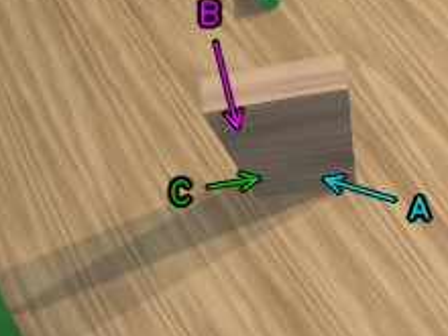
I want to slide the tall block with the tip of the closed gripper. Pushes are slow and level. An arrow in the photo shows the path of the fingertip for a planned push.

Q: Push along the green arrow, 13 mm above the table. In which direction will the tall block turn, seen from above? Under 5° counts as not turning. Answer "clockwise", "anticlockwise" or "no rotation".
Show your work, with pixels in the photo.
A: The push goes from [208, 187] to [257, 178].
In the photo, it goes mostly right.
The center of mass is at [291, 139]. Projected to the push's height, it's at [302, 171].
The push's line passes through the center of mass.
Pushing right, through the center of mass, slides it with almost no turn.
Answer: no rotation
